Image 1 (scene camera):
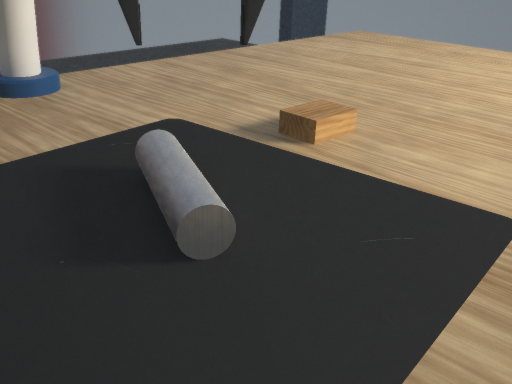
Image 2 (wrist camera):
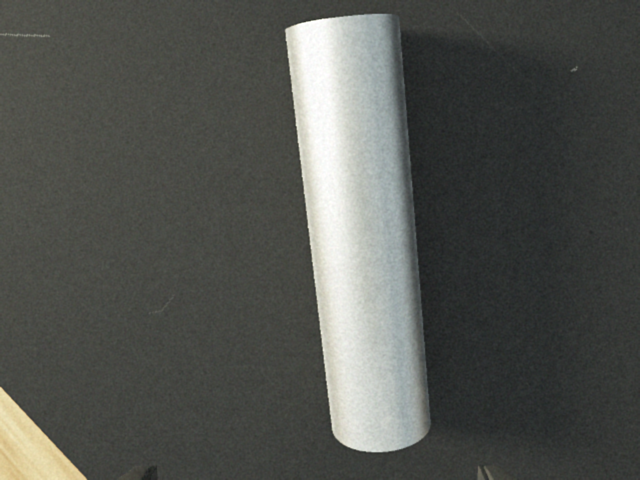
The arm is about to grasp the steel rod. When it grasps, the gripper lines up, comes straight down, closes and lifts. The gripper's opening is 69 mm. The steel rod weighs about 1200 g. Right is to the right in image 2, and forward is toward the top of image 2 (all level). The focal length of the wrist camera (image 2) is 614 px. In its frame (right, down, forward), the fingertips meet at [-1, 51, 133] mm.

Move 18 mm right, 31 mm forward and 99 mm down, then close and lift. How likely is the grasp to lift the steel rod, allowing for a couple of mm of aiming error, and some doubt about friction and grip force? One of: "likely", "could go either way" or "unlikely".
likely

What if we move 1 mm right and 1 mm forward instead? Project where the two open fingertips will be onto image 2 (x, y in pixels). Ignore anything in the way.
[161, 472] and [482, 472]

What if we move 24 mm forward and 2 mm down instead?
[153, 367] and [481, 367]

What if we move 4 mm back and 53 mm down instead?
[203, 381] and [431, 381]
